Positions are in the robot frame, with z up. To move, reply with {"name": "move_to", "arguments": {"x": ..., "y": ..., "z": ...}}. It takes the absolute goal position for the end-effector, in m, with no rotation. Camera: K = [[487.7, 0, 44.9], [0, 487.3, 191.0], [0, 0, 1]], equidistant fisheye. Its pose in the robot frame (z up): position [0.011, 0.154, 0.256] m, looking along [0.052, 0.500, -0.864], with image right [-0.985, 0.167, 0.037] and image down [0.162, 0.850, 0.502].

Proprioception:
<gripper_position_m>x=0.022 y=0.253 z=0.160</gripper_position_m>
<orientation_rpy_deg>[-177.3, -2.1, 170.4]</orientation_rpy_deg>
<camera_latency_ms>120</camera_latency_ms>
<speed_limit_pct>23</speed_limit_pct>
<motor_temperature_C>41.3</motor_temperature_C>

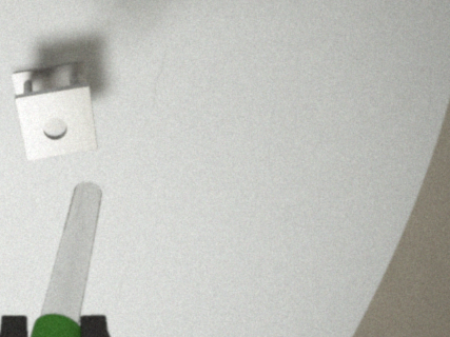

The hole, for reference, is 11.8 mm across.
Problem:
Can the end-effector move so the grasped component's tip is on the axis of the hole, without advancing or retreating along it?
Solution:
{"name": "move_to", "arguments": {"x": 0.031, "y": 0.248, "z": 0.160}}

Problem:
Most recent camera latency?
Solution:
120 ms
